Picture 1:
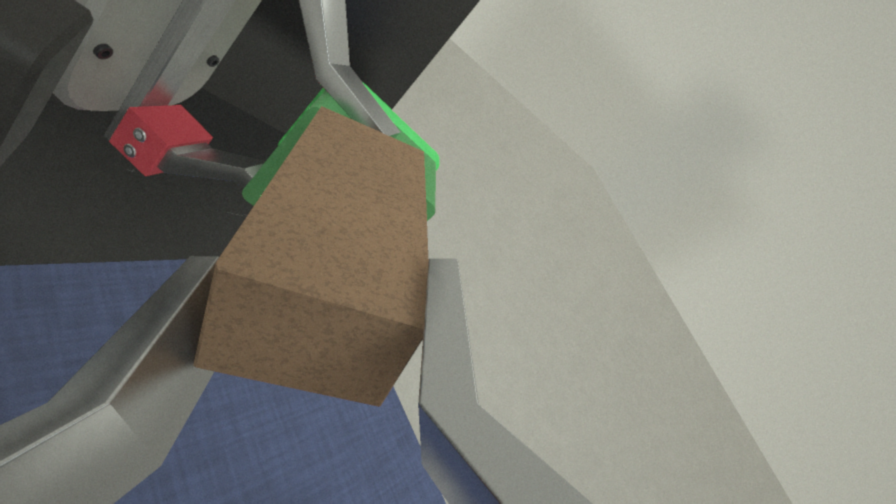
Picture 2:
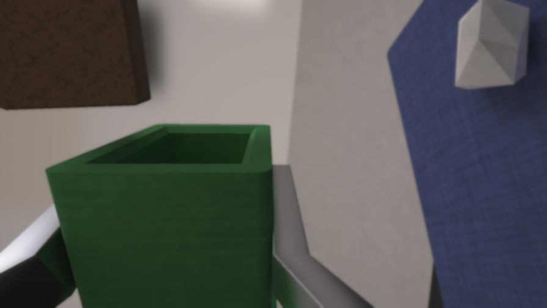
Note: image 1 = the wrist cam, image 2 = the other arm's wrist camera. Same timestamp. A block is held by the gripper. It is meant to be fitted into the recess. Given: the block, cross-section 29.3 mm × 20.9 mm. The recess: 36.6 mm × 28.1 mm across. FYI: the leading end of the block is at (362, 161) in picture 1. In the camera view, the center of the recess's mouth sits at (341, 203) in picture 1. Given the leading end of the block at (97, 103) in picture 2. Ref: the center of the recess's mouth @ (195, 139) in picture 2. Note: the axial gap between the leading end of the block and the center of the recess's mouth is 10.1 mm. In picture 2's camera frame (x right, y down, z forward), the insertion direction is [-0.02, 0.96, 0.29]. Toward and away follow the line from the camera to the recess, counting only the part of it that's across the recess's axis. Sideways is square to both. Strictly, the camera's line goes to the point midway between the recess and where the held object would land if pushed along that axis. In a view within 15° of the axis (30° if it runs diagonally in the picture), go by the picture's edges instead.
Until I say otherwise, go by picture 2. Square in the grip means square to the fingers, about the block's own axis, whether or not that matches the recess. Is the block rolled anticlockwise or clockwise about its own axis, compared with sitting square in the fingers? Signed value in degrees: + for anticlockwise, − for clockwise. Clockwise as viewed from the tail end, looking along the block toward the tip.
-26

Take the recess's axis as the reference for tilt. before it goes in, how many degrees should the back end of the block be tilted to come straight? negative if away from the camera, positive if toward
+2°

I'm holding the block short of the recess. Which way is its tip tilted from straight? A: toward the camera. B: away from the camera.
A

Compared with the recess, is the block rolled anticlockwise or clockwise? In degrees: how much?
anticlockwise, 19 degrees

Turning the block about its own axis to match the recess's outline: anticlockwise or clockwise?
clockwise
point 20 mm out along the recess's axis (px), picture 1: (327, 235)
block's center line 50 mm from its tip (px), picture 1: (333, 267)
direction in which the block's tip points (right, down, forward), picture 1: [-0.08, -0.57, 0.81]
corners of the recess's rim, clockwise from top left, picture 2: (100, 160), (169, 127), (250, 127), (239, 160)
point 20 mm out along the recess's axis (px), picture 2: (189, 63)
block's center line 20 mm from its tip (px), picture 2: (78, 10)
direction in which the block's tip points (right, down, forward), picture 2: [0.02, 0.97, 0.26]
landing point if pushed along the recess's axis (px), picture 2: (105, 144)
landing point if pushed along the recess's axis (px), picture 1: (367, 148)
